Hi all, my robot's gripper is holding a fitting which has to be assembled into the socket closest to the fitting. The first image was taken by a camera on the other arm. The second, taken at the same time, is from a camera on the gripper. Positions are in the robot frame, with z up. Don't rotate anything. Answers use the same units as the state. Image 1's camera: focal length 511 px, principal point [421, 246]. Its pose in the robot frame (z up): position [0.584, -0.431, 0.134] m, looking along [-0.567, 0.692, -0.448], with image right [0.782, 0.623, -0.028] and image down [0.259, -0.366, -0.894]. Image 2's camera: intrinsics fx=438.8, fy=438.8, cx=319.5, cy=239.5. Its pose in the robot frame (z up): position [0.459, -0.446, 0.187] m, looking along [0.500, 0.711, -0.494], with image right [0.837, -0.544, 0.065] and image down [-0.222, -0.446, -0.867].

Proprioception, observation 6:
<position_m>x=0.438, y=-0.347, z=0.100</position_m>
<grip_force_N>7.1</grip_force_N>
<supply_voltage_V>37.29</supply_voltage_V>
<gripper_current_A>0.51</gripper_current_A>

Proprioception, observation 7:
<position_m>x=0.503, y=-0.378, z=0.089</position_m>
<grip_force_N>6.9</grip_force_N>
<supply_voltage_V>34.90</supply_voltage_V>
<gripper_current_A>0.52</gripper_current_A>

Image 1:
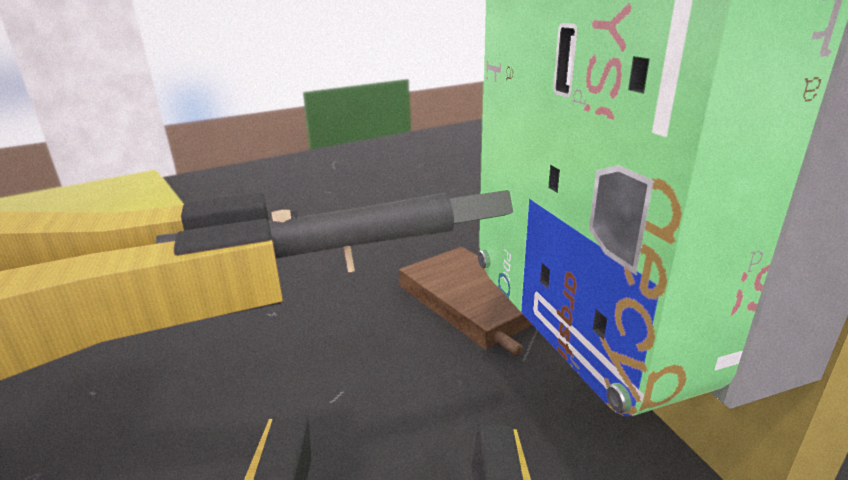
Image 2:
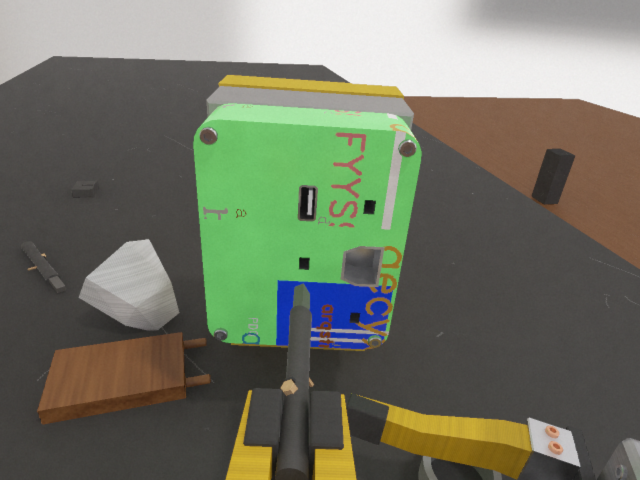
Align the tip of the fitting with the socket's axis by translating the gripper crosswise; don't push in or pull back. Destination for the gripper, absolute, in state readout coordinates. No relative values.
x=0.503, y=-0.378, z=0.093
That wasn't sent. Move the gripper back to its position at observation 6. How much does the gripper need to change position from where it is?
x=-0.065, y=0.031, z=0.011
